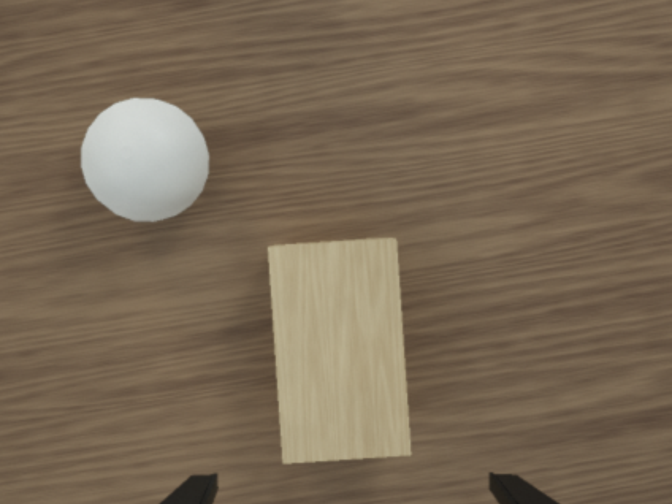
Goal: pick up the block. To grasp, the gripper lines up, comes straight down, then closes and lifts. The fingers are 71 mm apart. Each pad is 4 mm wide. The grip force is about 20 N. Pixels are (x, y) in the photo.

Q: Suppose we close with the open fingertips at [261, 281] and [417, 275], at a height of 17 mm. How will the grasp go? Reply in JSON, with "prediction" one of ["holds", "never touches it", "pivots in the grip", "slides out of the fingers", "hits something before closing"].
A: {"prediction": "holds"}
